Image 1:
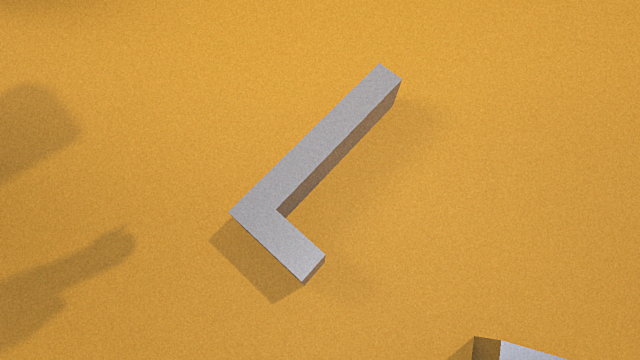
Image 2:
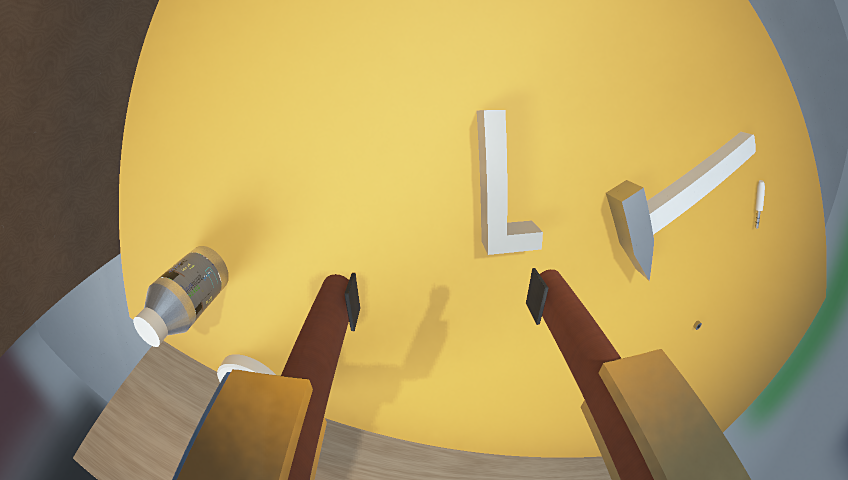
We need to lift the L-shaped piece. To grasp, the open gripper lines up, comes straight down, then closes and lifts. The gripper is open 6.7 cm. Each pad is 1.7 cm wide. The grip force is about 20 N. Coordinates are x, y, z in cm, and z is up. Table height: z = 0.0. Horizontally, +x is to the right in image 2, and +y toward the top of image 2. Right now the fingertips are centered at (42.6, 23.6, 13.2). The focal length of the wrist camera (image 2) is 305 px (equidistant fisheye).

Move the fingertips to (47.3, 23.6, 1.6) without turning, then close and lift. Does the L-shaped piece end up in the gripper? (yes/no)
yes
